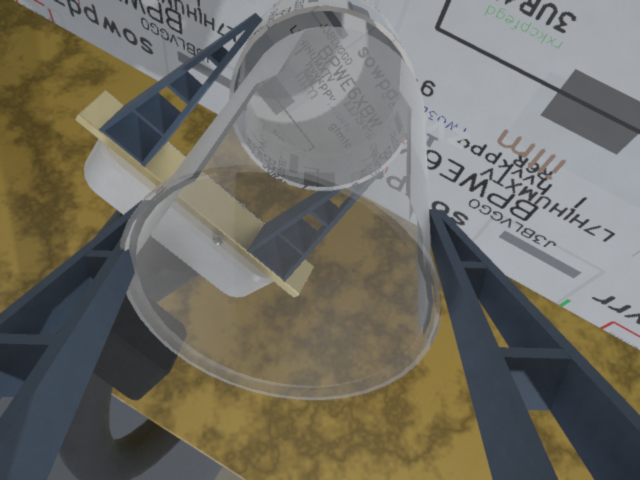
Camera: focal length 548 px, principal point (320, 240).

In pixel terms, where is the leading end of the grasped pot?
(332, 118)
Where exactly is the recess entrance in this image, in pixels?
(323, 106)
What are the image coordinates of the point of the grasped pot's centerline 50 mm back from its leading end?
(301, 220)
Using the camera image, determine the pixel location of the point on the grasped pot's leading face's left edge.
(245, 115)
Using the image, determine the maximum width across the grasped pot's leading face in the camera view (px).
182 px
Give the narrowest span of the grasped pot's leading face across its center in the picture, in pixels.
164 px
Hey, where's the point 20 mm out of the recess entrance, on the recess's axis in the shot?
(323, 129)
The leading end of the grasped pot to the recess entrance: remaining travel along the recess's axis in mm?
16 mm
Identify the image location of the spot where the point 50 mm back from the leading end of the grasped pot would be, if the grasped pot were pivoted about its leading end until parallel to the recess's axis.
(337, 198)
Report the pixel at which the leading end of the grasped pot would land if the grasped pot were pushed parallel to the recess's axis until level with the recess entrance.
(331, 101)
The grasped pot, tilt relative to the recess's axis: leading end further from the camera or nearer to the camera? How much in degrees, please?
Nearer, 7 degrees
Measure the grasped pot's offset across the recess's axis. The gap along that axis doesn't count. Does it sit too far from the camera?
No.
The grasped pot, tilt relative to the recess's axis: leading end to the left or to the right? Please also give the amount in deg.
Right, 10 degrees
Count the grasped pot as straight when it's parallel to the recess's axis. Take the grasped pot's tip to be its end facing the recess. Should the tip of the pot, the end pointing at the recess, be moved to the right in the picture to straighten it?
No
